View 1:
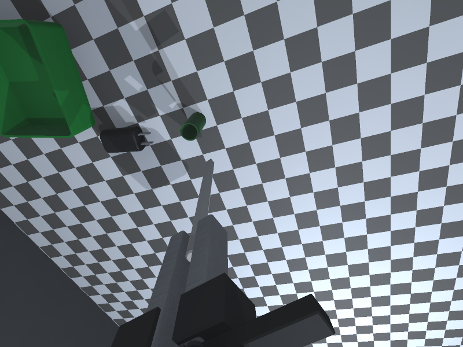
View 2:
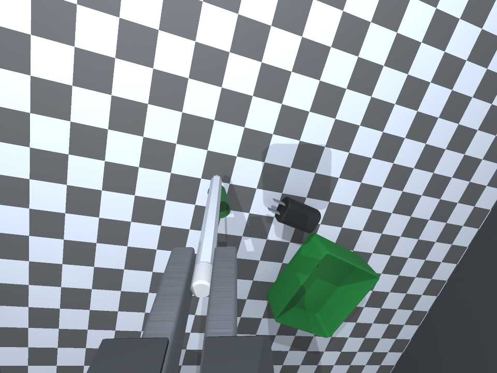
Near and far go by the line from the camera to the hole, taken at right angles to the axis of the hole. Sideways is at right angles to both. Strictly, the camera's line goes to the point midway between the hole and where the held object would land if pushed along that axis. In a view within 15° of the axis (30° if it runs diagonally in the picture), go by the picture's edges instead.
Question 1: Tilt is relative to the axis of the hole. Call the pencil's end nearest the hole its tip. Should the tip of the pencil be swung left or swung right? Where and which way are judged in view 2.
It should be swung left.
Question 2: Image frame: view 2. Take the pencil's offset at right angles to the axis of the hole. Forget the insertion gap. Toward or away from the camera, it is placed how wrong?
Too much toward the camera
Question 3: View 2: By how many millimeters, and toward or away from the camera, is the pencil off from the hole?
37.8 mm toward the camera.
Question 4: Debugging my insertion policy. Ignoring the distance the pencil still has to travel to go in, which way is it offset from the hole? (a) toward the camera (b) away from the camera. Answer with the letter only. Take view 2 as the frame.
a
